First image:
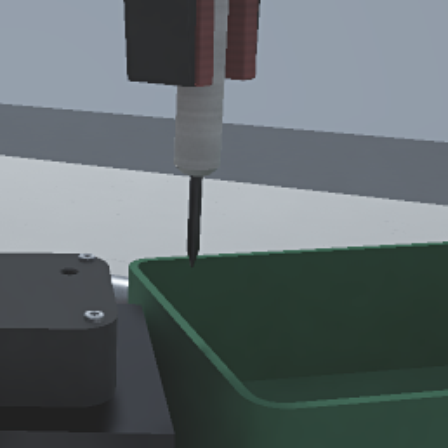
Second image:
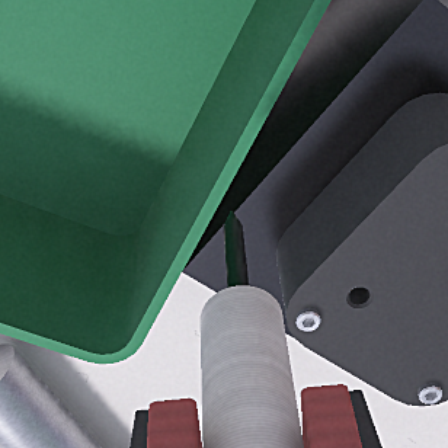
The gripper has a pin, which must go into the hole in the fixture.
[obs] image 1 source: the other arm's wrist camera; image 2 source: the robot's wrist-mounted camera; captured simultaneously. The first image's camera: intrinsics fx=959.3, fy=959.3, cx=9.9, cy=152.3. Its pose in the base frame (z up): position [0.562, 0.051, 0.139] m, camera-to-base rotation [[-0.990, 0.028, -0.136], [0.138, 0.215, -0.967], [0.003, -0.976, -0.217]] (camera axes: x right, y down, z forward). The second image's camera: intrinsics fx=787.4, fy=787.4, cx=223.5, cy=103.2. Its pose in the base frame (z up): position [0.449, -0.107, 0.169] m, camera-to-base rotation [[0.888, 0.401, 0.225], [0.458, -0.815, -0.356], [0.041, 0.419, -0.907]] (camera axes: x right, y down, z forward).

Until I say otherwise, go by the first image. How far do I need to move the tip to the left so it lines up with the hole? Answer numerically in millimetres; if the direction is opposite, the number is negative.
30
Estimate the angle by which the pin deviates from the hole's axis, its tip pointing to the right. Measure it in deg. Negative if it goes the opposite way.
0
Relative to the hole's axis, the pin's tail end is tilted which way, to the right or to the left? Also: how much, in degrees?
0°
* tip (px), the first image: (192, 267)
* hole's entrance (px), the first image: (69, 271)
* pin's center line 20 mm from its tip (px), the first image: (195, 189)
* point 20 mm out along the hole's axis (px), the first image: (70, 194)
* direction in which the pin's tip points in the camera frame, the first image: [0.00, 0.98, 0.22]
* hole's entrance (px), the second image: (359, 297)
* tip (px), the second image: (231, 212)
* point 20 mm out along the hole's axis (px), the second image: (385, 381)
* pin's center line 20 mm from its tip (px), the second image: (238, 289)
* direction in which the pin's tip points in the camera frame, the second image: [-0.04, -0.42, 0.91]
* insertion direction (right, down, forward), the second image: [-0.04, -0.42, 0.91]
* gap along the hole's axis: 2 mm
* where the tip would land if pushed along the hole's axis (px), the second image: (230, 205)
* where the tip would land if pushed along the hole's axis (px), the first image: (191, 275)
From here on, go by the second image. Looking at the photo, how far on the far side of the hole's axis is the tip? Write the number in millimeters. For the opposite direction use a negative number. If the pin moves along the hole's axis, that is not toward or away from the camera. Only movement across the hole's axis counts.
-24
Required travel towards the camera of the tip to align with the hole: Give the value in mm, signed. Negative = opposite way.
-24
